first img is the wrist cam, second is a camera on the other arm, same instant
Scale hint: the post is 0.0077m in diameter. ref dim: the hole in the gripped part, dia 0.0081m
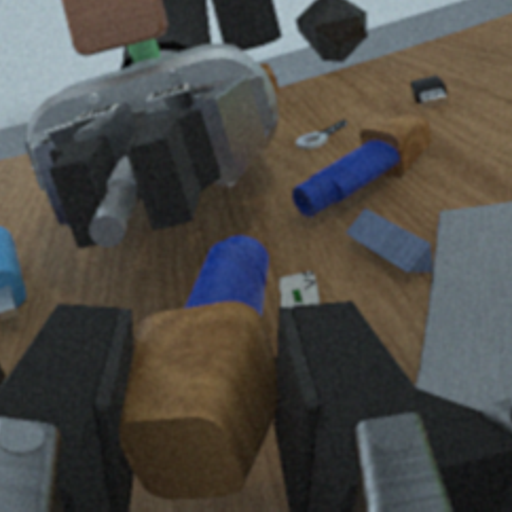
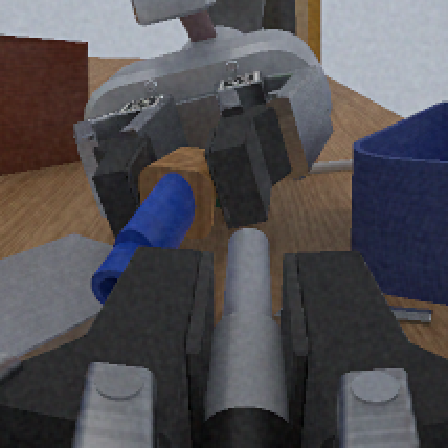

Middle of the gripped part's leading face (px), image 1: [241, 260]
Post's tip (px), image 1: [106, 231]
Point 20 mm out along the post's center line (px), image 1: [90, 269]
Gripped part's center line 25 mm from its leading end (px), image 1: [226, 313]
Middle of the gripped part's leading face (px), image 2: [117, 293]
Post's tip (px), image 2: [248, 245]
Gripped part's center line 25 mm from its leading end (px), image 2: [154, 235]
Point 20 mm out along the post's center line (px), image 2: [249, 203]
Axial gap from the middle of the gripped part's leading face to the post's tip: 1 mm
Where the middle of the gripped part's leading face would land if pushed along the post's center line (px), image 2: [116, 296]
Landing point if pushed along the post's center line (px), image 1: [240, 258]

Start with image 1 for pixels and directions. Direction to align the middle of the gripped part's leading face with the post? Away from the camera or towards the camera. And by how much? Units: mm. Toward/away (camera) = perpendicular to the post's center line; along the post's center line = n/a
3 mm towards

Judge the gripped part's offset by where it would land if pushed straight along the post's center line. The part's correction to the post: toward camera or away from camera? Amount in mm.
Toward camera, 3 mm.

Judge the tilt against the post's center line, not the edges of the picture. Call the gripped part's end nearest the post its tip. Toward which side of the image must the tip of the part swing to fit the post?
Left

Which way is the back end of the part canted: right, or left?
It's canted left.

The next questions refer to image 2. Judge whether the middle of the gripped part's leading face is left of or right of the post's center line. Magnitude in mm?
23 mm left

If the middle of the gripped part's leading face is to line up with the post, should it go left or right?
Right
